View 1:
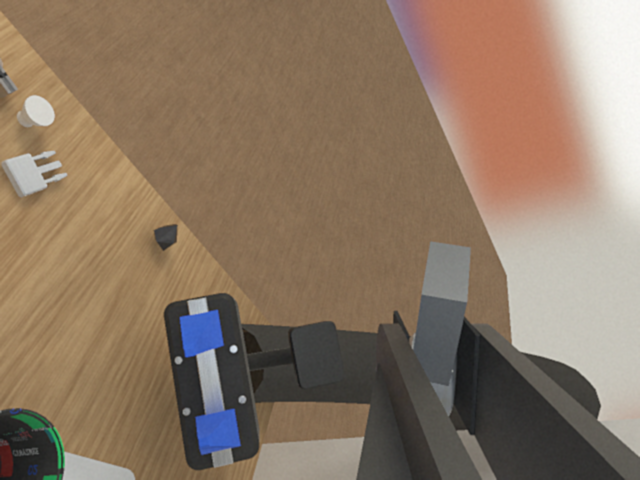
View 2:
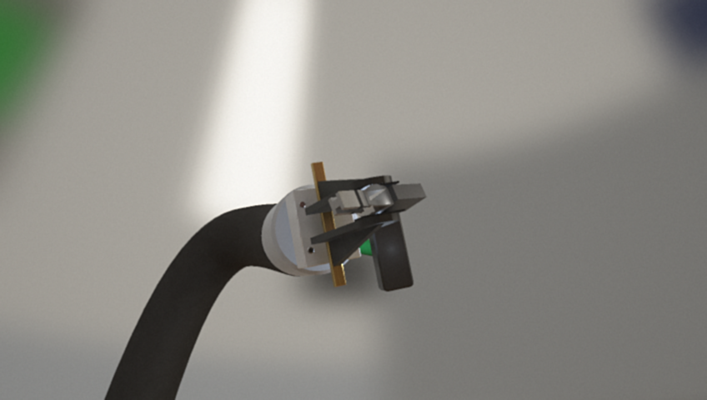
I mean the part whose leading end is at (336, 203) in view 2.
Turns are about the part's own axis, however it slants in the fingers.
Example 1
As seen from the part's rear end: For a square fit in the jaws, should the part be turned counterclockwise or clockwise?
counterclockwise
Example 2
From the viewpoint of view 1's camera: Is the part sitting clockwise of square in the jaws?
yes
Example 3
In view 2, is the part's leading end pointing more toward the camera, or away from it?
toward
